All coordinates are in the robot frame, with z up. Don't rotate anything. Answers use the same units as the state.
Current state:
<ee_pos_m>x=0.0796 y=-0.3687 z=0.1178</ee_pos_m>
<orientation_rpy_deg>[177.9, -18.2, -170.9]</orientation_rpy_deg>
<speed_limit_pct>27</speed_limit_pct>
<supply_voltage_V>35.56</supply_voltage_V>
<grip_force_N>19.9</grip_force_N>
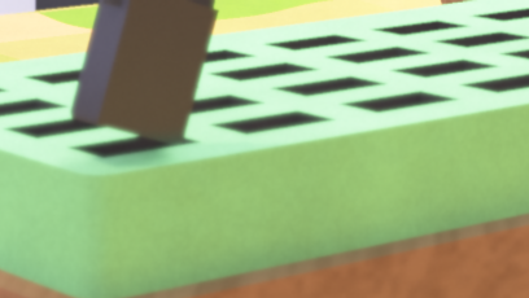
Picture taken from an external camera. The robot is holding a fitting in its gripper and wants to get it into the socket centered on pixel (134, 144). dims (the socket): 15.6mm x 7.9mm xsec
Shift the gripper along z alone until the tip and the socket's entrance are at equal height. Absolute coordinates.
x=0.0796 y=-0.3687 z=0.1149
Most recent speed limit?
27%
